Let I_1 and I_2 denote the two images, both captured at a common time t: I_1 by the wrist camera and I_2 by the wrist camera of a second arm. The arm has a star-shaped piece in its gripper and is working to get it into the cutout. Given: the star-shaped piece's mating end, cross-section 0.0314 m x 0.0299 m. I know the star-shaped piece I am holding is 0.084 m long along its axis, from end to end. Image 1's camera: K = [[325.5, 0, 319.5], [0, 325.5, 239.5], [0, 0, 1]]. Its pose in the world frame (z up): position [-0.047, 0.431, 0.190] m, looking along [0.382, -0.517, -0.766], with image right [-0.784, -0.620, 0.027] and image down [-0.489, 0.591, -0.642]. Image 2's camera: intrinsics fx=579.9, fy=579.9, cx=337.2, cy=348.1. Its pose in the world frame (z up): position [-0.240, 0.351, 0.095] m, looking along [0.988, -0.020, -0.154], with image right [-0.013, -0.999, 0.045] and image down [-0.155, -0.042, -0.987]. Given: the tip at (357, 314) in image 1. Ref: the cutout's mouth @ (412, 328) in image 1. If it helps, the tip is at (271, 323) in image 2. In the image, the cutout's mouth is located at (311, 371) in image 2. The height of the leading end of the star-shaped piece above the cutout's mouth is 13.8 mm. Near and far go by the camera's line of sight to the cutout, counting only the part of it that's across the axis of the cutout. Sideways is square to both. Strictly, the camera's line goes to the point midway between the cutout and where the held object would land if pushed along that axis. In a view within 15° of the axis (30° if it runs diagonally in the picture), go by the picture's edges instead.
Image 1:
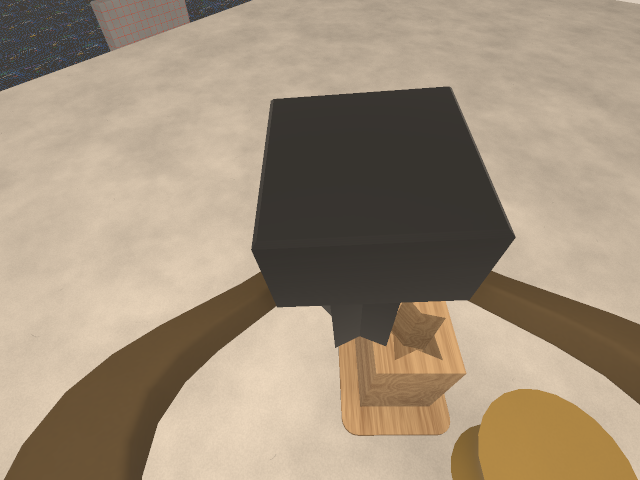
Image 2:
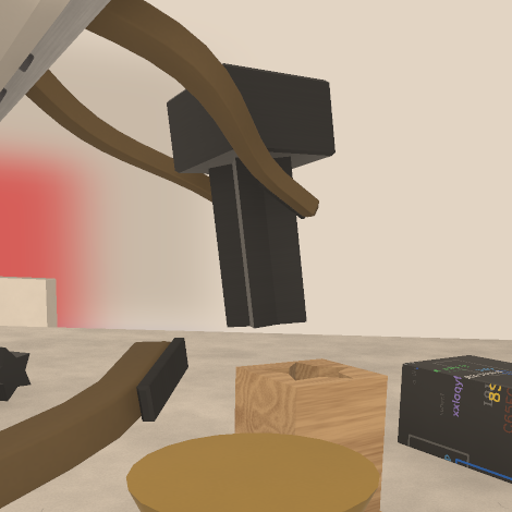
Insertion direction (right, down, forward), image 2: [-0.04, 0.99, 0.15]
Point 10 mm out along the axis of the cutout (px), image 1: (418, 318)
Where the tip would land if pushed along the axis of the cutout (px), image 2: (270, 359)
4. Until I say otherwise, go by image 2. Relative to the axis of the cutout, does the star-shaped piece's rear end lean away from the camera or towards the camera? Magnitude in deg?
Away, 1.5°
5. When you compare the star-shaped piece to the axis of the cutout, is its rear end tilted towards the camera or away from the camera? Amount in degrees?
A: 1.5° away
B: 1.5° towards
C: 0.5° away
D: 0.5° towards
A
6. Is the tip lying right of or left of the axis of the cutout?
Left
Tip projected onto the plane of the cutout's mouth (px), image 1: (354, 328)
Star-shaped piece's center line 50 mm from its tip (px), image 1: (362, 246)
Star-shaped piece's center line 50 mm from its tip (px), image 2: (256, 186)
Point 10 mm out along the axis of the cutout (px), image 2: (312, 342)
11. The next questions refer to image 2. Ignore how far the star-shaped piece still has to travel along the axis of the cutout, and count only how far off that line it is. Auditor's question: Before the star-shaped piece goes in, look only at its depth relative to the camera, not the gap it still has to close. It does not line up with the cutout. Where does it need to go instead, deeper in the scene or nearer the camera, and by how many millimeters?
Nearer the camera, 21.0 mm
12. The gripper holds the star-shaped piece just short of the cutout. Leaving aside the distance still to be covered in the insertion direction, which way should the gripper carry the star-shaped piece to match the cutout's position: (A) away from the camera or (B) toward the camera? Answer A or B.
B
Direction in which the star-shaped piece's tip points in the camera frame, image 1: [0.07, 0.57, 0.82]
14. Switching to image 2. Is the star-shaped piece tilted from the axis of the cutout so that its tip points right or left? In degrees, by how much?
Right, 7.7°
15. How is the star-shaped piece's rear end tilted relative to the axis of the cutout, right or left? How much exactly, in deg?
Left, 7.7°
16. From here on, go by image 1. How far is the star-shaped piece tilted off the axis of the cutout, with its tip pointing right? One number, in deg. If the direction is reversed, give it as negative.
2.5
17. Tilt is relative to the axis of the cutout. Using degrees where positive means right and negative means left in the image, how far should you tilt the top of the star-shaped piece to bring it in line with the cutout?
2.5°
